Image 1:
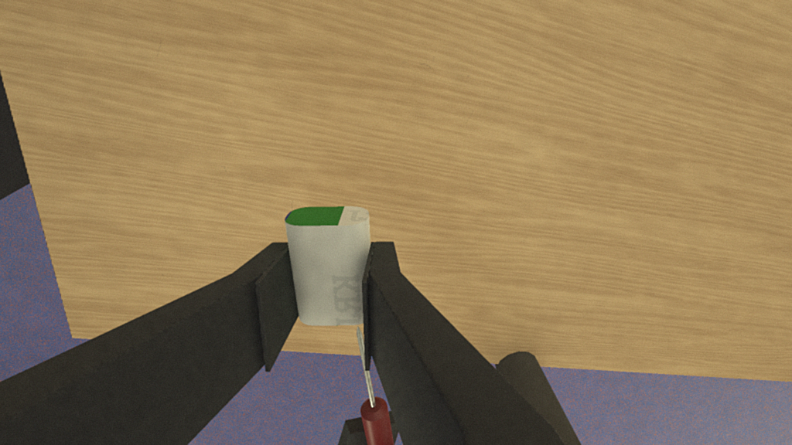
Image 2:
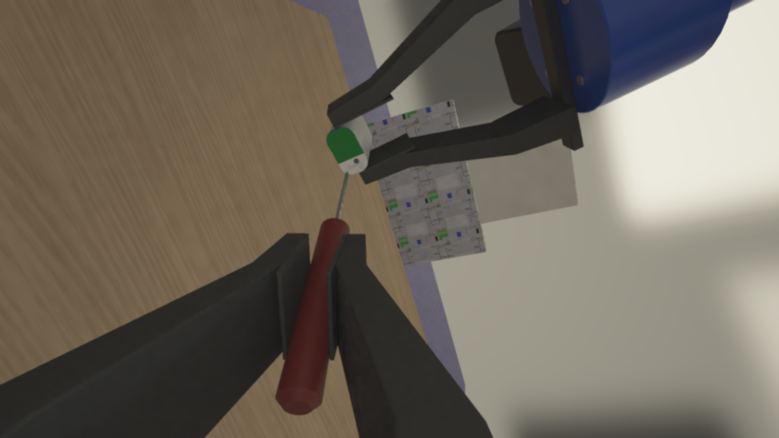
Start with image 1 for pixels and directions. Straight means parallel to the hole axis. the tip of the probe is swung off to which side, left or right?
left
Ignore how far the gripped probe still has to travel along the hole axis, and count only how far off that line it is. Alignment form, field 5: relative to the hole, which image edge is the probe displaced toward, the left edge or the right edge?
Right edge
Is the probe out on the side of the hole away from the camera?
Yes
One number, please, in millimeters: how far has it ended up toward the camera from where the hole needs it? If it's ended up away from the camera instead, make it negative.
-3.4 mm
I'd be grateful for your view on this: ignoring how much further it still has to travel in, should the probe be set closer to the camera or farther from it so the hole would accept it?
closer
